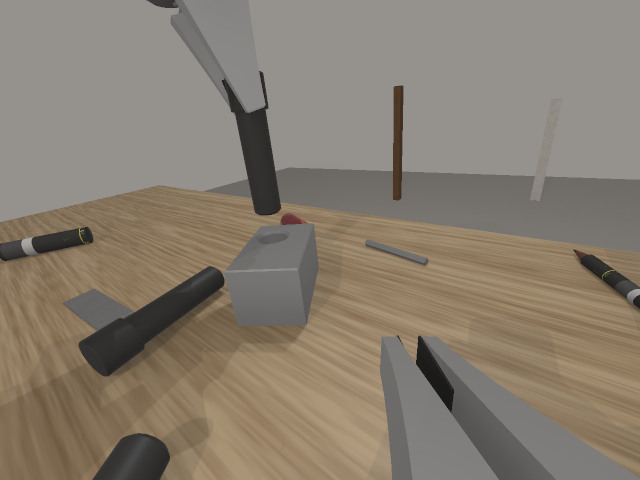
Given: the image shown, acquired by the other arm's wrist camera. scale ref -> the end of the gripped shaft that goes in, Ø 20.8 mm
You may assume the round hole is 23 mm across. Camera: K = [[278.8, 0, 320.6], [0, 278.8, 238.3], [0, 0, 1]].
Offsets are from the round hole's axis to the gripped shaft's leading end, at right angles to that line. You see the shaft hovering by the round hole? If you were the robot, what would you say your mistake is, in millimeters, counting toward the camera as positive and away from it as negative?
-6.5 mm

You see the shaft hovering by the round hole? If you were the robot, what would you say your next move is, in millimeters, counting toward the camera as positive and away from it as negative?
+6.5 mm

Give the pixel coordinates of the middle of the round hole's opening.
(273, 236)

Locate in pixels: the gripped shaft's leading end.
(268, 212)

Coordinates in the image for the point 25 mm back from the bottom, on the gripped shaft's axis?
(262, 180)

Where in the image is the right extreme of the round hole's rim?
(287, 234)

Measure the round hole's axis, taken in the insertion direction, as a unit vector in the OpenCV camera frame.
[0.10, 0.91, 0.40]

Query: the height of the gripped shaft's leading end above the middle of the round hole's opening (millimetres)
18.4

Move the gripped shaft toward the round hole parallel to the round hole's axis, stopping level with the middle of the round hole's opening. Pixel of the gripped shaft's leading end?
(272, 233)

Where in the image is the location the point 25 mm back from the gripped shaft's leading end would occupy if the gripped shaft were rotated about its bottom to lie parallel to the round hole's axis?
(262, 180)
